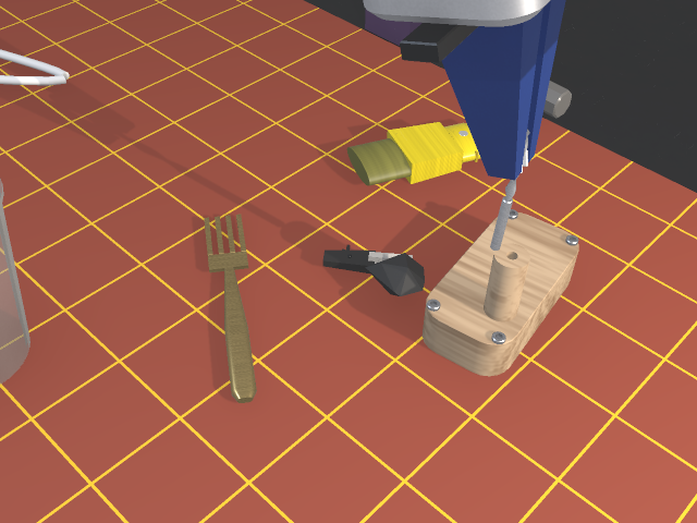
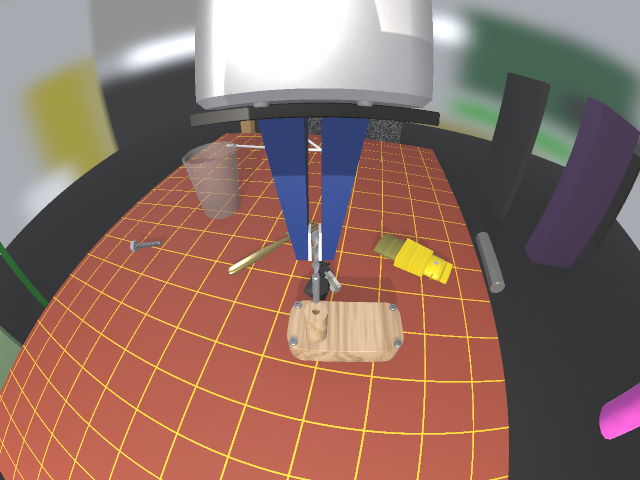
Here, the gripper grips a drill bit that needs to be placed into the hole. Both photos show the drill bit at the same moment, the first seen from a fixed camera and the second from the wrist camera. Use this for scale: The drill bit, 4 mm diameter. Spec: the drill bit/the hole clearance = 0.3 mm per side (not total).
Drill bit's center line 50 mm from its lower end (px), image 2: (315, 245)
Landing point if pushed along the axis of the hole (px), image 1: (494, 248)
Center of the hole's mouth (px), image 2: (316, 311)
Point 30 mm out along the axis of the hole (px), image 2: (315, 280)

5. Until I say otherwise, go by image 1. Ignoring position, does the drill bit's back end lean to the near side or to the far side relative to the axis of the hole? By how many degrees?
Near side, 1°
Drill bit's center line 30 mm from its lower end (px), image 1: (509, 191)
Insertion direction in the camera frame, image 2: [0.00, 0.74, 0.67]

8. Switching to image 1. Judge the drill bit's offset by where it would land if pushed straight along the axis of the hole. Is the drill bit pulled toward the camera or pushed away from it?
pushed
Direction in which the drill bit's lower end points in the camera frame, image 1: [-0.07, 0.70, 0.71]
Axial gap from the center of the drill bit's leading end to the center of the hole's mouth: 0.2 mm

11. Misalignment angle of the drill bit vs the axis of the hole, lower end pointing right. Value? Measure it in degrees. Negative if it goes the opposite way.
-3

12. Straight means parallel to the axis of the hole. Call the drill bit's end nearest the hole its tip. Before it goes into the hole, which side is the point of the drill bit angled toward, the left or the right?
It's angled toward the left.
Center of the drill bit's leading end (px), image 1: (494, 247)
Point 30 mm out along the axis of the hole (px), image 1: (524, 197)
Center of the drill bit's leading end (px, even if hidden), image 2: (316, 301)
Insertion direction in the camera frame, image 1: [-0.03, 0.72, 0.69]
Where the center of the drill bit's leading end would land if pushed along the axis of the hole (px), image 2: (316, 301)
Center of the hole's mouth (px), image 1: (512, 255)

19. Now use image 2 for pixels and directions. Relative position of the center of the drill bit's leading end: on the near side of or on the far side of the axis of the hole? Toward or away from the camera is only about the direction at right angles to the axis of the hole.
Far side

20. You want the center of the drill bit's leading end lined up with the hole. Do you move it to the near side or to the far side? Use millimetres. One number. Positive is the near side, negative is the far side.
+7.6
